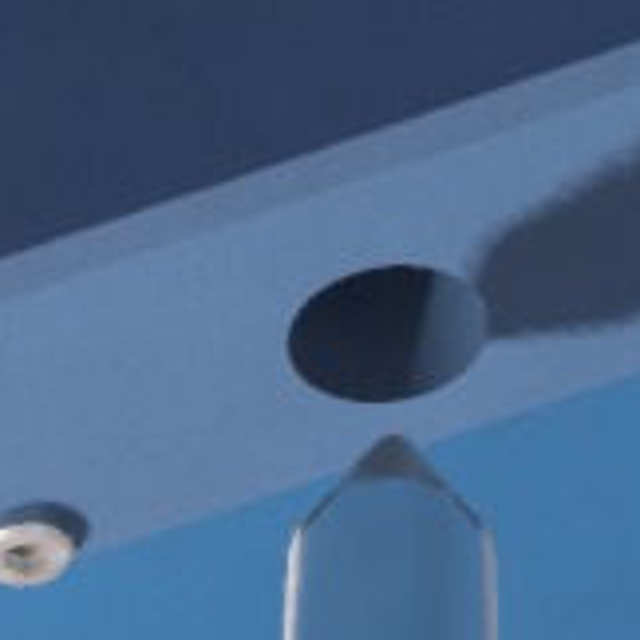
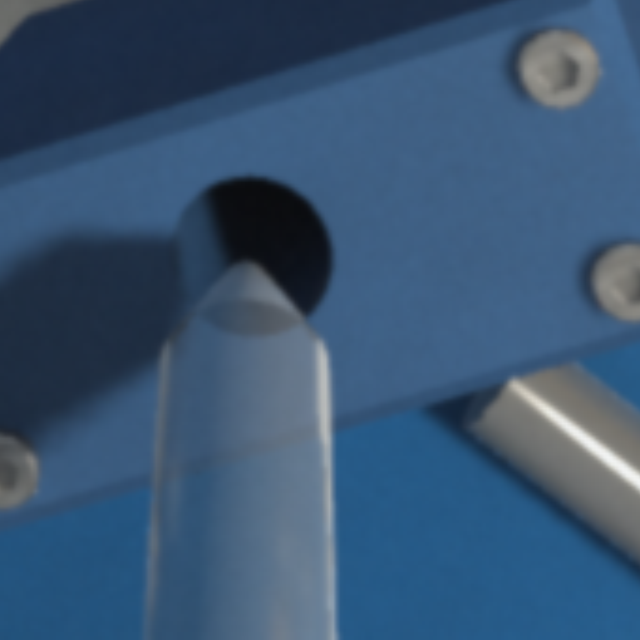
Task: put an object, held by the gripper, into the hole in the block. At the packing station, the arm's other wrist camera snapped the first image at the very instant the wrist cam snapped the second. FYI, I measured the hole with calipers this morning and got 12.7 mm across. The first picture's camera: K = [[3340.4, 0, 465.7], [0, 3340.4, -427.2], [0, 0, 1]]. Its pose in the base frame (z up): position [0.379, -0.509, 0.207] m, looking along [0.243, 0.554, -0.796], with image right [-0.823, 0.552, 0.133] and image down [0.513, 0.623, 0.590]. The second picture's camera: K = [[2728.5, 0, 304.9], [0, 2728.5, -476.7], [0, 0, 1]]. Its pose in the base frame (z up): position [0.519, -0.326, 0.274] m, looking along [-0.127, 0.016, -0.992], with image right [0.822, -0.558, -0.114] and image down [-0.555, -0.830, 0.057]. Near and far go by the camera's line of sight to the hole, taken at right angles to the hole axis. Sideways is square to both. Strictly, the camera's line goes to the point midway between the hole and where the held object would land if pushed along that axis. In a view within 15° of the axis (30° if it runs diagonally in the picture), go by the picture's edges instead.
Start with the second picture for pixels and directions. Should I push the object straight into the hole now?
No. Tilt the object's rear end 13 degrees to the left and 13 degrees nearer to the camera, pivoting on its tip. Shift the object 1 mm further from the camera. Then slide it straight in.
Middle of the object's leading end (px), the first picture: (393,456)
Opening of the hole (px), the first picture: (388,335)
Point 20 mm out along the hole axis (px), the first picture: (429,604)
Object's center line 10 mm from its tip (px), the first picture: (392,558)
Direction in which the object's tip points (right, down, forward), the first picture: [-0.01, -0.34, 0.94]
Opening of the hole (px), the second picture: (251,256)
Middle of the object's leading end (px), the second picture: (245,279)
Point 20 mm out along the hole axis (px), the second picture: (213,349)
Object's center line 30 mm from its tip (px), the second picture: (240,561)
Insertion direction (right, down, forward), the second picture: [0.11, -0.06, 0.99]
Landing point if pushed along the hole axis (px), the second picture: (260,243)
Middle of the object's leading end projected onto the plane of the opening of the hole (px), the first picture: (378,348)

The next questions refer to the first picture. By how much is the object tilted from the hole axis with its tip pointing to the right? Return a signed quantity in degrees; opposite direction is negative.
5

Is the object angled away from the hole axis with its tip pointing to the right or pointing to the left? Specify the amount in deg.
Right, 5 degrees
